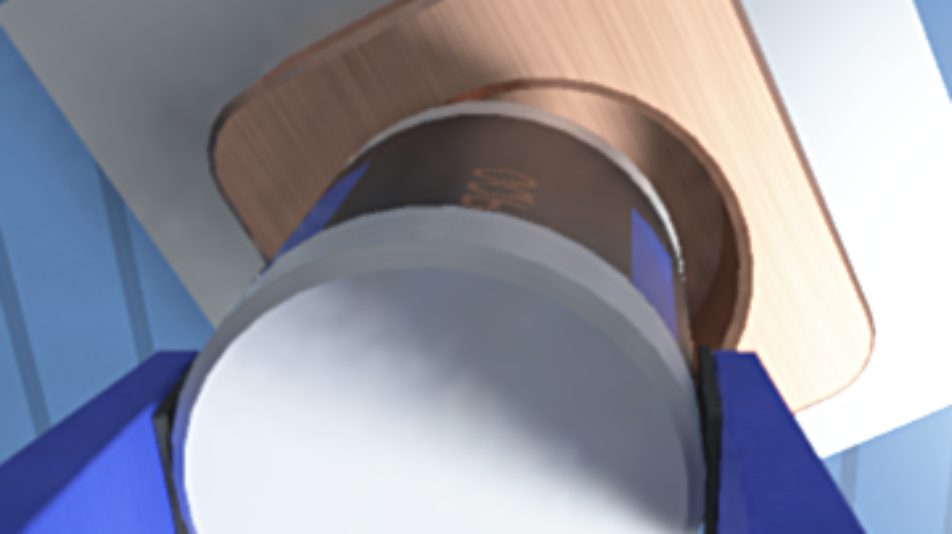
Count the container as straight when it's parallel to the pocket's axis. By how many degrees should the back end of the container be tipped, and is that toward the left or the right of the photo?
2°, toward the right.
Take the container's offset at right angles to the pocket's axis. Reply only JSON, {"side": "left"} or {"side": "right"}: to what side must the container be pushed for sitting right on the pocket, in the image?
{"side": "right"}
